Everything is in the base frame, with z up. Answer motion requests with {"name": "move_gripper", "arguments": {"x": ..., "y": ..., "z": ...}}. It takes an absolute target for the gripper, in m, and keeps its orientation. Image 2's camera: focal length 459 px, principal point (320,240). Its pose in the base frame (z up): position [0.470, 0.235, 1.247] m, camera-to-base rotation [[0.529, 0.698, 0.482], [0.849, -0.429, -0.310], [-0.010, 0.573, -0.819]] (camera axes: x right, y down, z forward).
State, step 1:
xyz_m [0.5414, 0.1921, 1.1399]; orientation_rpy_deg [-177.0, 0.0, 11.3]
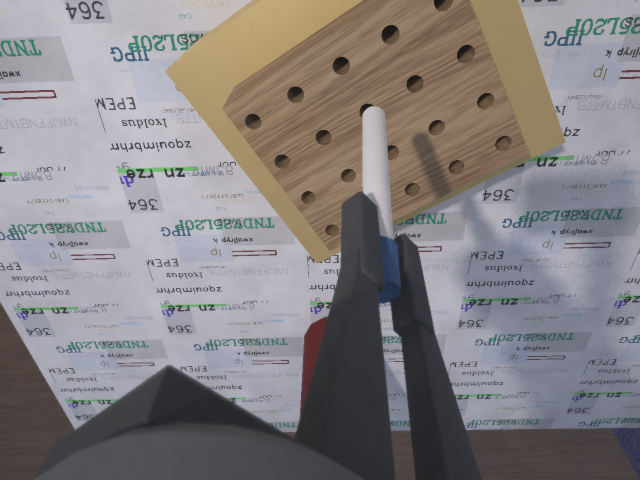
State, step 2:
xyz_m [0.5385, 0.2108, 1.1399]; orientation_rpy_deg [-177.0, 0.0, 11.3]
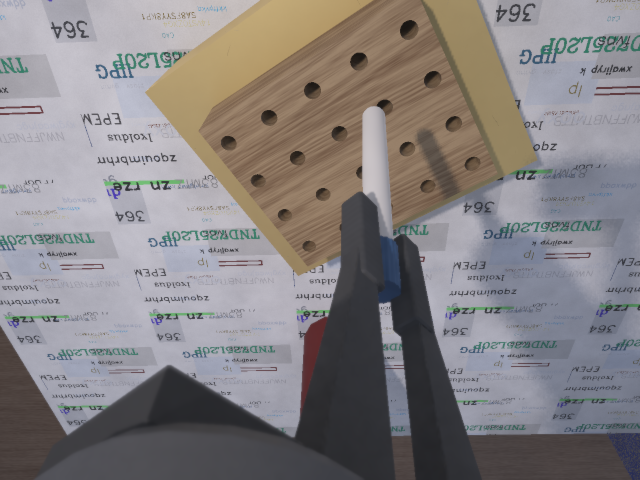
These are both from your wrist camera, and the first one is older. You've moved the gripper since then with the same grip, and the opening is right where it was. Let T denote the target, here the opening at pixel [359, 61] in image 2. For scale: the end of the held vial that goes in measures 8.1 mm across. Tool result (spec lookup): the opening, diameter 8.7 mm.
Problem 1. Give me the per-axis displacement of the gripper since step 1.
[-0.0029, 0.0187, 0.0000]

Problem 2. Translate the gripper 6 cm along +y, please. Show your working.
Now at [0.5385, 0.2108, 1.1399]
Move by [0.0000, 0.0600, 0.0000]
x: 0.5385 + 0.0000 = 0.5385
y: 0.2108 + 0.0600 = 0.2708
z: 1.1399 + 0.0000 = 1.1399
=> {"name": "move_gripper", "arguments": {"x": 0.5385, "y": 0.2708, "z": 1.1399}}

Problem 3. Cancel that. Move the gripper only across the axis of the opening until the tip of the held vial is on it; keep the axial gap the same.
{"name": "move_gripper", "arguments": {"x": 0.5384, "y": 0.2101, "z": 1.1399}}
